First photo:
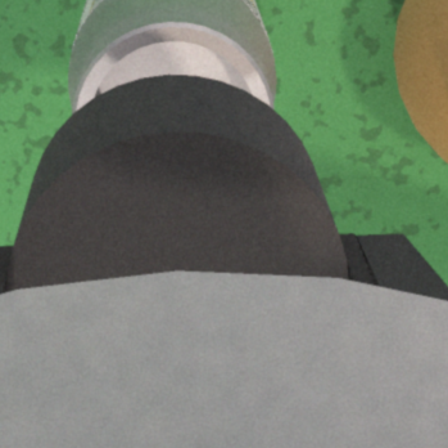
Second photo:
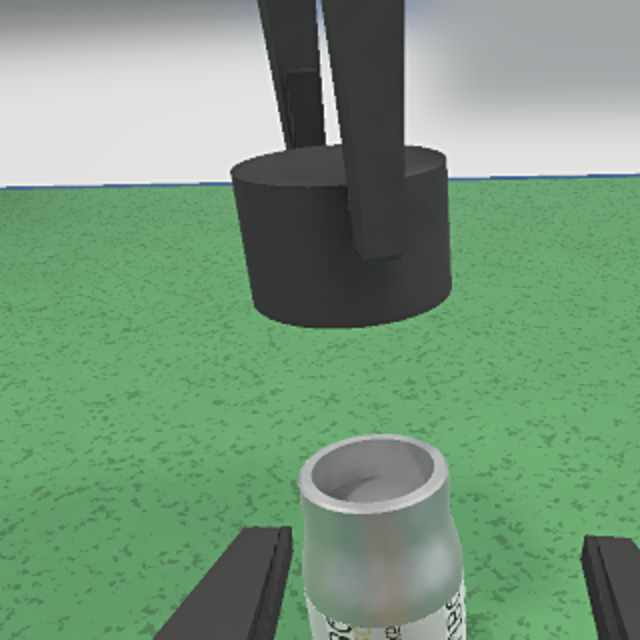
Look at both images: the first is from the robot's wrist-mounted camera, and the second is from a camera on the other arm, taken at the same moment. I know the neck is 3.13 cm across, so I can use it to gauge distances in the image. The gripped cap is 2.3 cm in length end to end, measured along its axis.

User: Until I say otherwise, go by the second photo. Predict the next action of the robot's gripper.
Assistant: It's lined up and straight, so slide it straight on.
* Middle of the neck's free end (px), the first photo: [173, 123]
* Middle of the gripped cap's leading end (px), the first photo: [175, 215]
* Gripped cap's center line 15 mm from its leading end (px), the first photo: [177, 265]
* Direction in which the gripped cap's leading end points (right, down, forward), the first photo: [-0.02, -0.34, 0.94]
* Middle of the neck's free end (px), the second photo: [373, 468]
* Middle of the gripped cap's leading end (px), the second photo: [353, 293]
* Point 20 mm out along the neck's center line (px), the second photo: [363, 381]
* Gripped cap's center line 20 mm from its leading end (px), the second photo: [341, 179]
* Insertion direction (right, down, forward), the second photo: [0.04, 0.85, 0.53]
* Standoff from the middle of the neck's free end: 38 mm
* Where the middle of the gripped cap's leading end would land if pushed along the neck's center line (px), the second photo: [372, 468]
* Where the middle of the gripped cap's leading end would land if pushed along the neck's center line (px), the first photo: [173, 124]
